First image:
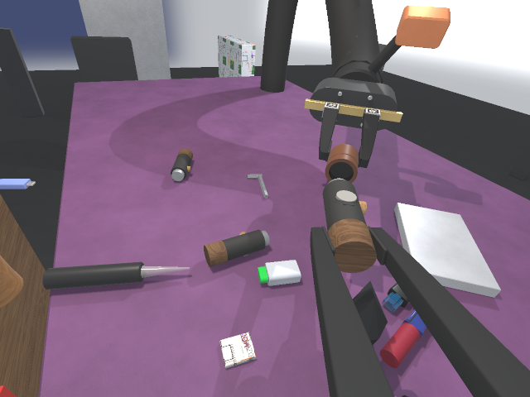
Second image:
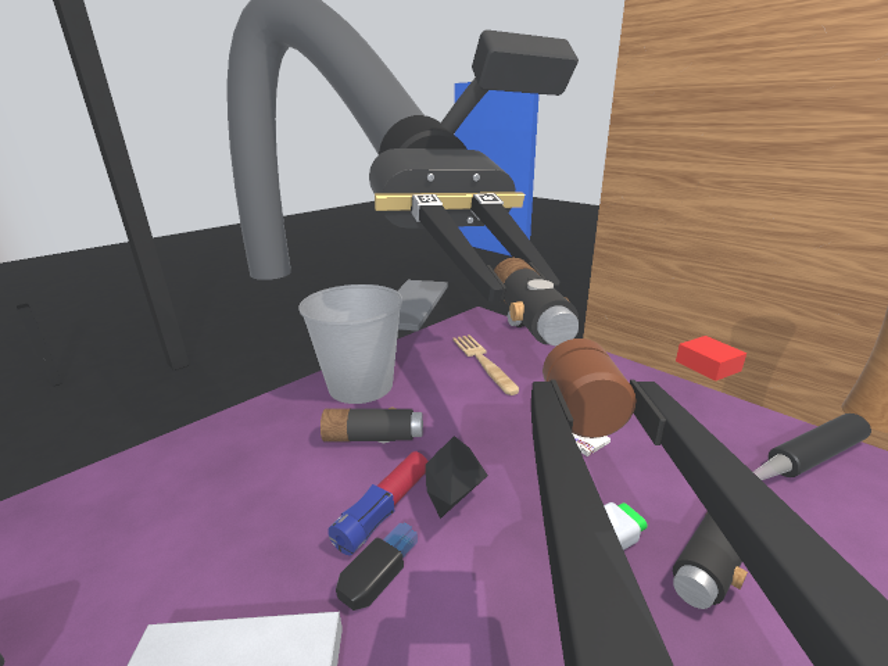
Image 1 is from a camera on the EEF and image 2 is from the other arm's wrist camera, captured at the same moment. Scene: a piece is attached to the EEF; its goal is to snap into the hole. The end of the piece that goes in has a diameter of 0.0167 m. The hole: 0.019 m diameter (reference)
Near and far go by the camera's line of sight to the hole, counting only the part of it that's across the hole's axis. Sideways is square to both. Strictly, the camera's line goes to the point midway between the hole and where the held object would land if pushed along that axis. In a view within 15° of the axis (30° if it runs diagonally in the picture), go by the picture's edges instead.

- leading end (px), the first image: [337, 188]
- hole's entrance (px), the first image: [341, 172]
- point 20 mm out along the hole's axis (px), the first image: [338, 186]
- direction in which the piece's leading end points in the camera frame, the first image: [0.10, -0.56, 0.82]
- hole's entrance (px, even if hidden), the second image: [575, 368]
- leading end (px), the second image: [561, 329]
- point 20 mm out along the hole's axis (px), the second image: [563, 346]
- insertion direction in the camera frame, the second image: [0.00, 0.39, -0.92]
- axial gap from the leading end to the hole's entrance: 28.4 mm
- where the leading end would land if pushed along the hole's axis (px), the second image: [579, 359]
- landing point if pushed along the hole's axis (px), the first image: [341, 168]
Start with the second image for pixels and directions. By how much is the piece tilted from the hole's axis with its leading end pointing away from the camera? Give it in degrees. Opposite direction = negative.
+9
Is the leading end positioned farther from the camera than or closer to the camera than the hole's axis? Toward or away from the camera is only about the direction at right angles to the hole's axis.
closer
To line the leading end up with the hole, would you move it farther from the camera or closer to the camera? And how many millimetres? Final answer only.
farther, 3.0 mm
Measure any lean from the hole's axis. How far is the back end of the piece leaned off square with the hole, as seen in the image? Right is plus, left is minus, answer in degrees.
-8°
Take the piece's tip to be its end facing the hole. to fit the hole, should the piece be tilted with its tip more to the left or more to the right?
left
